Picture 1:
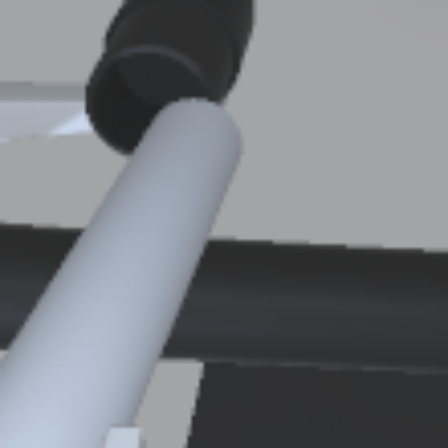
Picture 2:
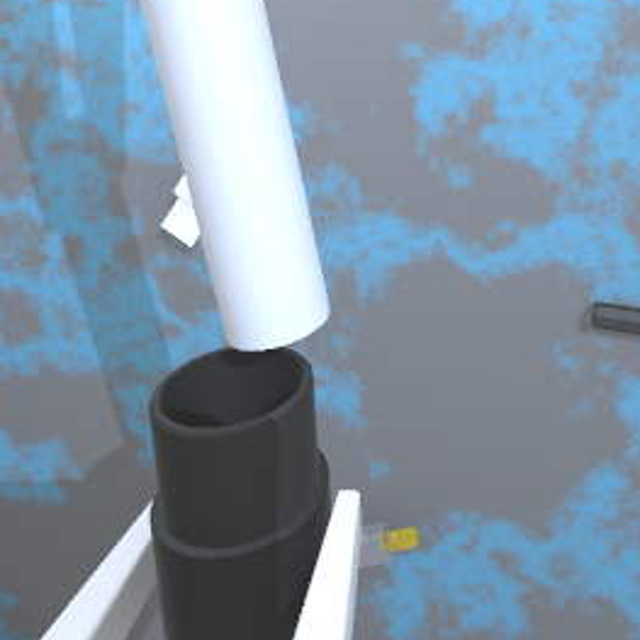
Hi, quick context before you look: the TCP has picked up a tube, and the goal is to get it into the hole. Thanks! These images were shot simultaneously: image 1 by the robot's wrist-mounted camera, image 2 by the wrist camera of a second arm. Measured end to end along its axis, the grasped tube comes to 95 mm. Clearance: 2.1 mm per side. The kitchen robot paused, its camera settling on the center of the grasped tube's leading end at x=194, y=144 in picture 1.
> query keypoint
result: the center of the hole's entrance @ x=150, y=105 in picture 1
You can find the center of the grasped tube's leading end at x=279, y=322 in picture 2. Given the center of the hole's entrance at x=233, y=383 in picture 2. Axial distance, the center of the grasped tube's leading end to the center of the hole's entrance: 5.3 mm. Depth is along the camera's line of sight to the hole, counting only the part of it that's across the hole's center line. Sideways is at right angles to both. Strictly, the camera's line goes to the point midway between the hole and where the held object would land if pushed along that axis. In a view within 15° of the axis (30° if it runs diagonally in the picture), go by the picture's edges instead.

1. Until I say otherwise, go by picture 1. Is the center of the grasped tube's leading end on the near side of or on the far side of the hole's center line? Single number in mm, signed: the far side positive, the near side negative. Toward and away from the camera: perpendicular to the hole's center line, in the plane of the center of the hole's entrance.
0.6
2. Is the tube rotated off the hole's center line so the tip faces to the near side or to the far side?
Far side
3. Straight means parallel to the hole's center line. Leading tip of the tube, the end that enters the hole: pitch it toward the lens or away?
Toward the lens
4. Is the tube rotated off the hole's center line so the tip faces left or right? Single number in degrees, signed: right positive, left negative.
4
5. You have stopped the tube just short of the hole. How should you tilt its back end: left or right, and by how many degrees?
Right, 4°
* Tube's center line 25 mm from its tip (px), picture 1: x=158, y=215
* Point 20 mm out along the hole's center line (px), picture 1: x=120, y=172
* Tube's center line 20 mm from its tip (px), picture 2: x=251, y=202
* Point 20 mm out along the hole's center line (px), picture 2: x=222, y=255
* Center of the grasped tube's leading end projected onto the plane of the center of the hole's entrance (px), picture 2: x=281, y=352
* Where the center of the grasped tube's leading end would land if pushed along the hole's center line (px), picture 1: x=200, y=127
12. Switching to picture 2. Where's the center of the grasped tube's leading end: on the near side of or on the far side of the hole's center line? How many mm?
6.0 mm to the far side
